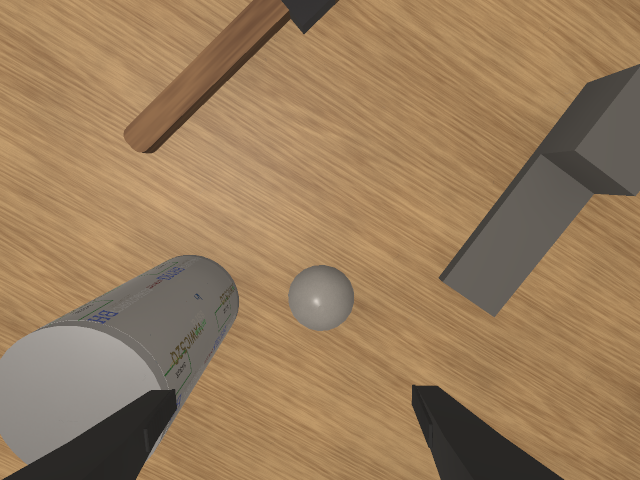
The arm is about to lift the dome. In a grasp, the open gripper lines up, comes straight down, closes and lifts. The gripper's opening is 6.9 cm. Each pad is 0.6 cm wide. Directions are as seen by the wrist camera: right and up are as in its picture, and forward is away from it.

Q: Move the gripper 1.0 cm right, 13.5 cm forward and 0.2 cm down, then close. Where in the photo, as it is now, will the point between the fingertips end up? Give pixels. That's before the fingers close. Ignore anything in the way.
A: [323, 311]

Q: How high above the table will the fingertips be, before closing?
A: 1.5 cm

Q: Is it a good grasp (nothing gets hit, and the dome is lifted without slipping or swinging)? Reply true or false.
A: false
